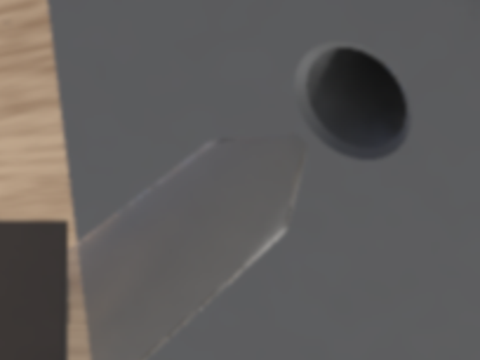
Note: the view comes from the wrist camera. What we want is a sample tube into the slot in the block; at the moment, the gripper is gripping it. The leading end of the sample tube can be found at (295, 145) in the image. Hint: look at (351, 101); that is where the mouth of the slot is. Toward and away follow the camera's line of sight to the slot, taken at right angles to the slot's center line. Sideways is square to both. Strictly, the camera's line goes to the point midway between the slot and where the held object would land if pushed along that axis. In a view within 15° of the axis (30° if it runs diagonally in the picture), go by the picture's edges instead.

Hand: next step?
It's lined up and straight, so slide it straight in.

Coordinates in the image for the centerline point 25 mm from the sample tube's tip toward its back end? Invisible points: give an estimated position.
(125, 288)

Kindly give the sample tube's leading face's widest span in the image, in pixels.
28 px

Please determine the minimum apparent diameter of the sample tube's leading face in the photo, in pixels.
20 px

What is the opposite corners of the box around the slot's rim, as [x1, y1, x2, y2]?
[302, 50, 402, 152]

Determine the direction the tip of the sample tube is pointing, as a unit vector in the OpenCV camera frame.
[0.64, -0.39, 0.67]

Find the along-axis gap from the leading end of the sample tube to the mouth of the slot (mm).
9.8 mm

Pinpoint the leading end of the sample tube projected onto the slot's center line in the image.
(297, 146)

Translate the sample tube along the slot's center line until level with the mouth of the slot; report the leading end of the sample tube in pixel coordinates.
(348, 100)
